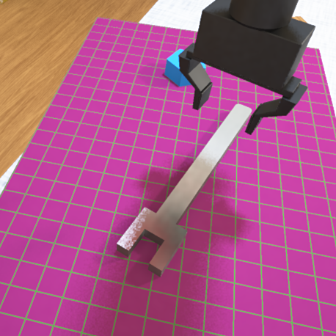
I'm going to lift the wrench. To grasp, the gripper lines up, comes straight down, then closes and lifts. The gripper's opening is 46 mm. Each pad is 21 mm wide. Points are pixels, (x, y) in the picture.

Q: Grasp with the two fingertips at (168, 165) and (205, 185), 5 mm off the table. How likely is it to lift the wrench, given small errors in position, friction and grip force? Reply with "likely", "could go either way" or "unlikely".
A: could go either way
